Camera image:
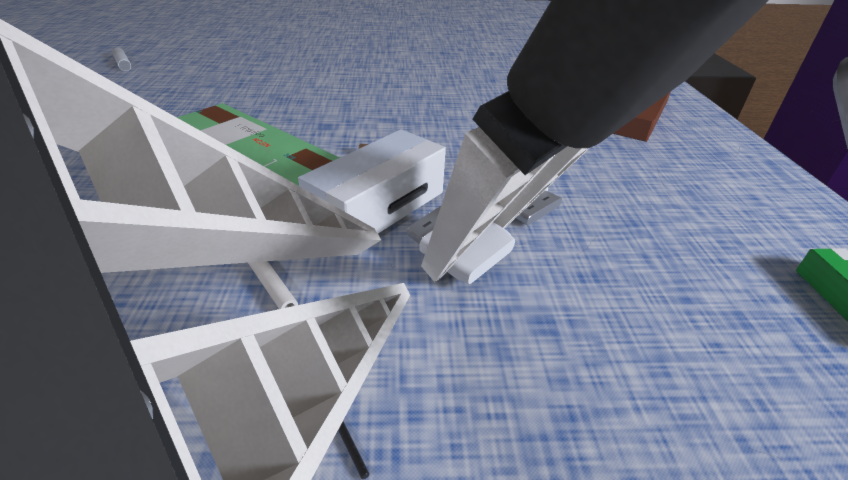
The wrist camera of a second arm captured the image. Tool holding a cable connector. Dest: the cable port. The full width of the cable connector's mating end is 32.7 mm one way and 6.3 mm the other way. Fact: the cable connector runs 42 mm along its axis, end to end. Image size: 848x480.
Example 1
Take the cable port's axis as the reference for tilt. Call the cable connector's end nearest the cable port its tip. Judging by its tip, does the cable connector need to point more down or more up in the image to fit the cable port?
down
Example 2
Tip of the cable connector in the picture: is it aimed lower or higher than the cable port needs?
higher
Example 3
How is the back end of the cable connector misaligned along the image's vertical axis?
Tilted down
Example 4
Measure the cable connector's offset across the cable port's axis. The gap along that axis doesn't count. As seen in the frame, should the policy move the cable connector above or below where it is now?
Above
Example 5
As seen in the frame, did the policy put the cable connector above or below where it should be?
Below
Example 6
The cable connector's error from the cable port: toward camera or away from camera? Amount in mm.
Toward camera, 3.8 mm.
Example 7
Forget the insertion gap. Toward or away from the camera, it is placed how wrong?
Too much toward the camera
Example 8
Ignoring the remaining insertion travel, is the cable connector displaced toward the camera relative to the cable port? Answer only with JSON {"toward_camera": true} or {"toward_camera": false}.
{"toward_camera": true}
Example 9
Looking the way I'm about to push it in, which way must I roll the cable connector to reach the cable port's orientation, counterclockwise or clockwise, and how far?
Clockwise, 5.7°.
